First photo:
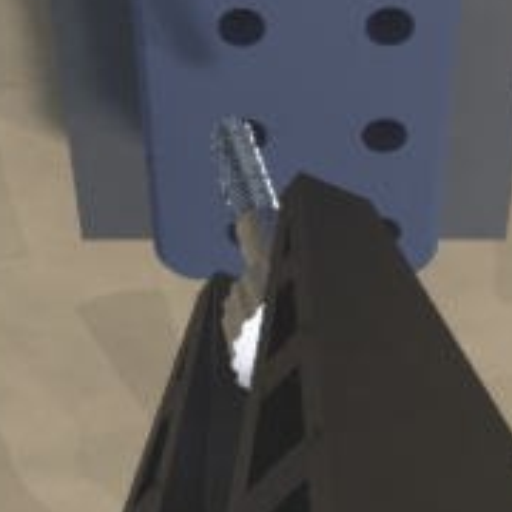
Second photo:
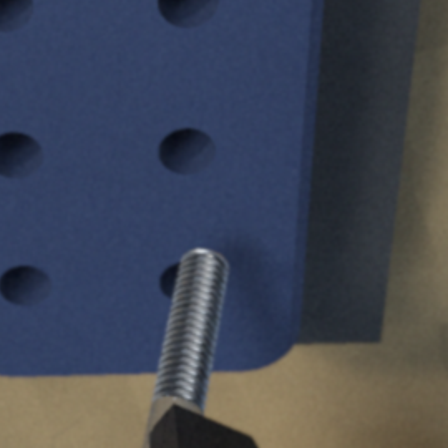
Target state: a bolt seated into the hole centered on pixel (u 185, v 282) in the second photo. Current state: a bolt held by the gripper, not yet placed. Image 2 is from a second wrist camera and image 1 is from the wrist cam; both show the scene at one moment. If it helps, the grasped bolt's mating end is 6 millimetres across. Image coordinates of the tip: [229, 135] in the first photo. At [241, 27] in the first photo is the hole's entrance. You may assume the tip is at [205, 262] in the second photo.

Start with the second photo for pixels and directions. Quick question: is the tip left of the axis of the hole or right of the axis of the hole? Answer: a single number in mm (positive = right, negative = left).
2.7

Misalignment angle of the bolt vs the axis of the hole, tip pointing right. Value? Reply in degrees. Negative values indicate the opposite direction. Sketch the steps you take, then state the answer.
Tip at [205, 262]
10 mm back along its center line: [191, 334]
If it were straight, that would be at [212, 324]
The difference has a component of 21.5 px left
At about 8.75 px/mm, that's 21.5 / 8.75 = 2.5 mm
Its back end leans asin(2.5 / 10) = 14° that way, so its tip points right
=> 14

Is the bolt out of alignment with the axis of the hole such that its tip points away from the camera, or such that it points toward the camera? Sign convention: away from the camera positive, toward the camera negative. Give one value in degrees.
-11

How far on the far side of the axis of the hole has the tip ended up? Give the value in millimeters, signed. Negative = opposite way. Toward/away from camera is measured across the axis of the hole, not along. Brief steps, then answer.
The second photo: tip at [205, 262], hole at [185, 282]
The first photo: tip at [229, 135], hole at [241, 27]
Let g be the gap along the axis, d the offset away from the second photo's camera, and s the offset to the right in the second photo
s ≈ 2.7 mm
In the second photo it looks -2.1 mm out along the axis: 0.69 g + 0.73 d - 0.01 s = -2.1
In the first photo it looks 14.9 mm out along the axis: 0.65 g - 0.75 d + 0.11 s = 14.9
Solving: g = 9.2 mm, d = -11.5 mm
=> -11.5
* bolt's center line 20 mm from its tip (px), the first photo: [260, 228]
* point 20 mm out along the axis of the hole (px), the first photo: [237, 132]
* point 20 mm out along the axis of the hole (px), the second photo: [196, 403]
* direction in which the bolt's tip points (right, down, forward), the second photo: [0.21, -0.62, 0.76]
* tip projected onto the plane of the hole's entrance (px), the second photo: [199, 213]
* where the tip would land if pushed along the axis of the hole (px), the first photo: [232, 88]
